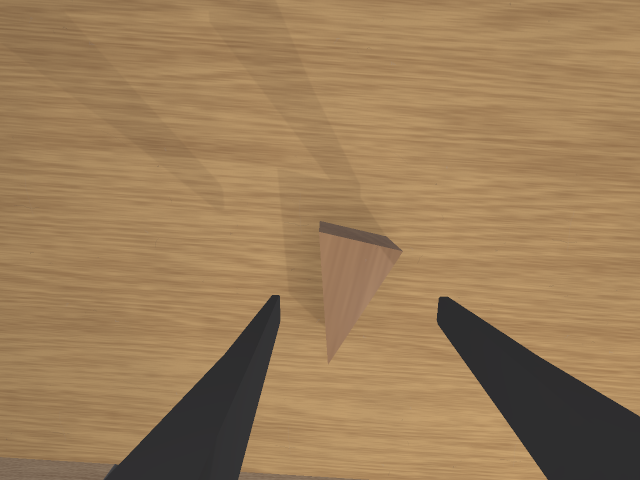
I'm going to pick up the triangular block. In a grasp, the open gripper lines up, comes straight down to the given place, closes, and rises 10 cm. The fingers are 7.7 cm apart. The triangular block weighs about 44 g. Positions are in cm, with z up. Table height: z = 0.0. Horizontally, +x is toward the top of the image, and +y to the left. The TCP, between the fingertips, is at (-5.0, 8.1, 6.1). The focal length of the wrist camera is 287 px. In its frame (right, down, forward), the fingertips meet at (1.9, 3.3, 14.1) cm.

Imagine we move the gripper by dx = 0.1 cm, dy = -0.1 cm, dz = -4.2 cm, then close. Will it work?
Yes.

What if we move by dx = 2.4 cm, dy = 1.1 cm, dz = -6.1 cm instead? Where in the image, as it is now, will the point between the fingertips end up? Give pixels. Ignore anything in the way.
(332, 236)

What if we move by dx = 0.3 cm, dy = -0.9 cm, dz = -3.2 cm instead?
(366, 279)
